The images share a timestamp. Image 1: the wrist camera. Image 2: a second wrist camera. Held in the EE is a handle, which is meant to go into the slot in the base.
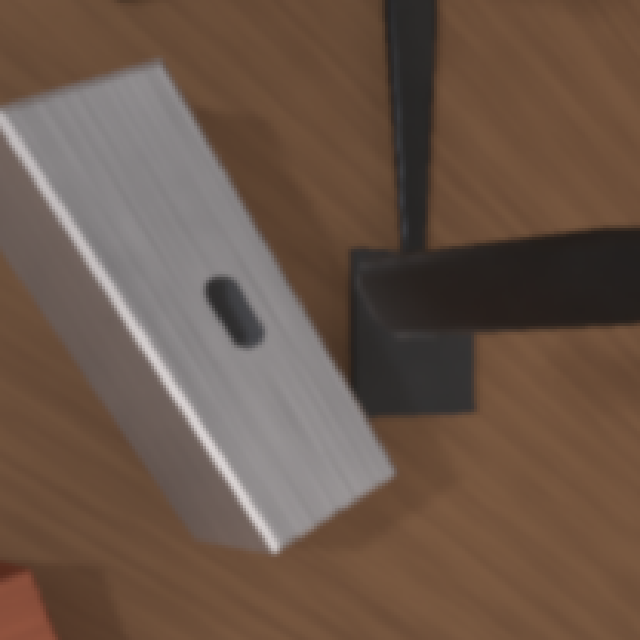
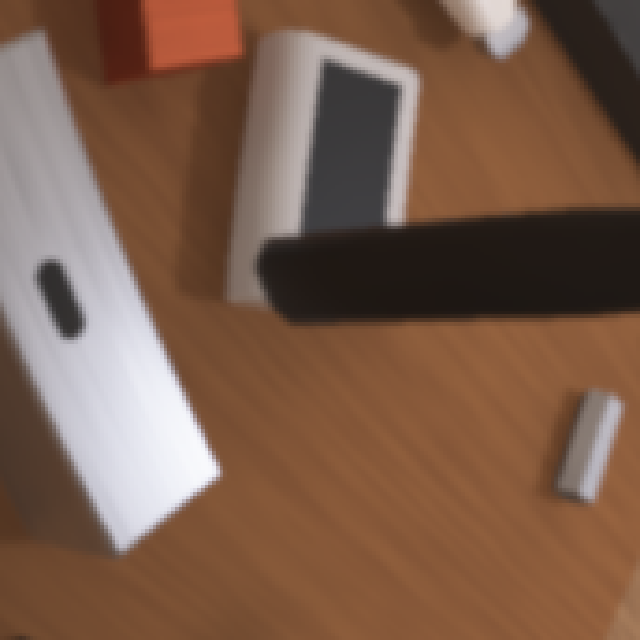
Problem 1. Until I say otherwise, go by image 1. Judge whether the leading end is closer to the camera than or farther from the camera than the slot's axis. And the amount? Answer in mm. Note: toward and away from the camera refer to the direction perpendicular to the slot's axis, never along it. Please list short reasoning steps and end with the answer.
Image 1: leading end at [374, 299], slot at [234, 312]
Image 2: leading end at [268, 282], slot at [60, 299]
Let g be the gap along the axis, d the offset away from image 1's camera, and s the offset downward in image 1
s ≈ -0.2 mm
In image 1 it looks 18.7 mm out along the axis: 0.38 g + 0.93 d = 18.7
In image 2 it looks 30.6 mm out along the axis: 0.45 g - 0.89 d - 0.02 s = 30.6
Solving: g = 59.6 mm, d = -4.2 mm
Answer: closer, 4.2 mm
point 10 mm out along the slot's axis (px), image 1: [258, 310]
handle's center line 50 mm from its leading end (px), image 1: [569, 281]
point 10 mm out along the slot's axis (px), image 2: [86, 297]
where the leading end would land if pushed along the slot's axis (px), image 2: [80, 298]
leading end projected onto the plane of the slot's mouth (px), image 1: [210, 313]
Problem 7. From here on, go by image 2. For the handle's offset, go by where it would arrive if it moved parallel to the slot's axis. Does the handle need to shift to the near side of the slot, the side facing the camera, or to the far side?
near
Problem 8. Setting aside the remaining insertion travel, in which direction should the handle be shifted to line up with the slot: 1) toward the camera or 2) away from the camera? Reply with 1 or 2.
1
